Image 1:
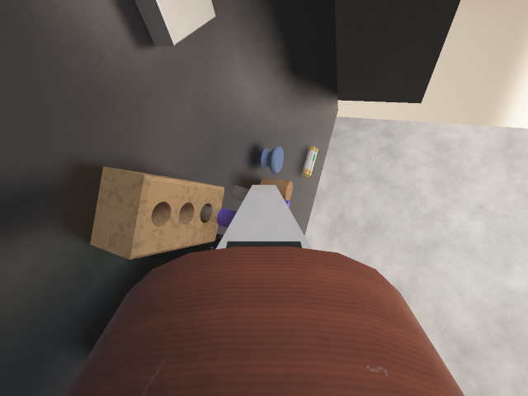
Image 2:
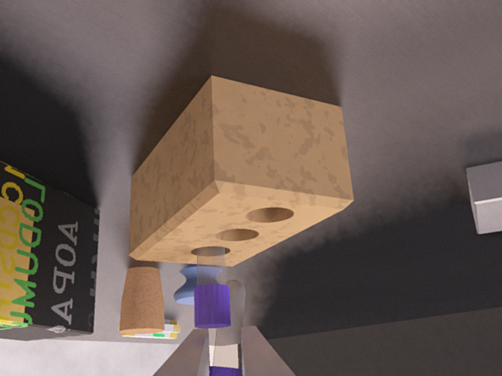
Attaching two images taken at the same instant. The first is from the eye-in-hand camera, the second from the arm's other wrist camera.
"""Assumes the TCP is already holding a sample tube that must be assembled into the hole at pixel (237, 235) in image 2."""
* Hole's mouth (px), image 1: (186, 213)
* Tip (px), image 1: (231, 190)
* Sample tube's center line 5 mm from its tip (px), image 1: (238, 192)
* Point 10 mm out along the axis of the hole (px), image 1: (202, 217)
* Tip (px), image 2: (234, 280)
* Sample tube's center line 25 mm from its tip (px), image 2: (226, 357)
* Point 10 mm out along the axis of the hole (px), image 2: (238, 271)
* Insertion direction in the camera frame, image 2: [-0.05, -0.93, 0.36]
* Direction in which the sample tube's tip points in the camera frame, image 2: [0.09, -0.93, 0.36]
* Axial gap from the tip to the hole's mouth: 4.5 mm
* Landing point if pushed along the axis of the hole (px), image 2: (233, 267)
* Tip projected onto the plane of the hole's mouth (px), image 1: (225, 189)

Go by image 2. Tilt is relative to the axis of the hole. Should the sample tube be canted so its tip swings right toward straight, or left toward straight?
Left

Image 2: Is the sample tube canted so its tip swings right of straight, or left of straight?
Right

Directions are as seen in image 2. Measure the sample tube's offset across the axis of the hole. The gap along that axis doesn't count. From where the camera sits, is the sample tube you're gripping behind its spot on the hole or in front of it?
Behind

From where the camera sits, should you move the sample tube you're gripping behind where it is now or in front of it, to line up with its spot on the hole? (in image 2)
In front

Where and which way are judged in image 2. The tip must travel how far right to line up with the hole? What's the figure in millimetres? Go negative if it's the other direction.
1.5
